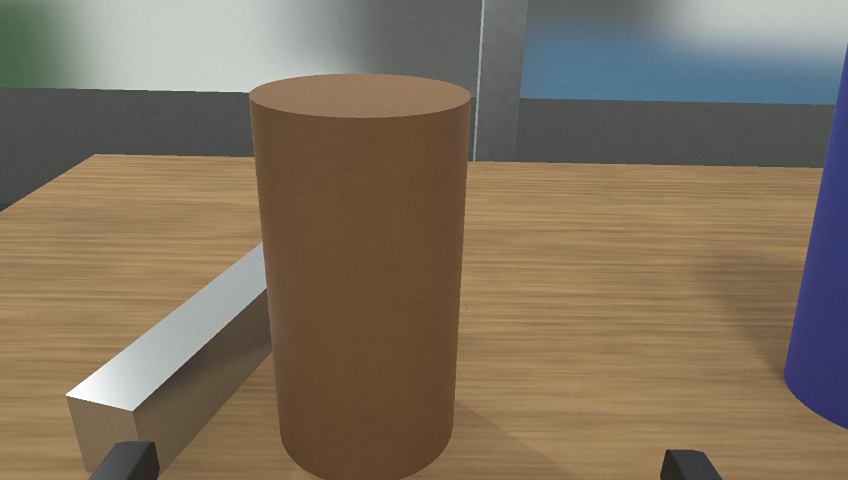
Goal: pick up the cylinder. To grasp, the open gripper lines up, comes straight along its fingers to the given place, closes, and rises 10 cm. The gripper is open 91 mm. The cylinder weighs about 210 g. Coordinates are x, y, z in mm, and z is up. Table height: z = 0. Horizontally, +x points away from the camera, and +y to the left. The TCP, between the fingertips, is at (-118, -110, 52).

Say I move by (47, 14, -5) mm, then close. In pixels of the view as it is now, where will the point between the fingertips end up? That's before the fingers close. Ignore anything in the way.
(358, 334)

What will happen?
A finger catches its edge, and pushes it aside.
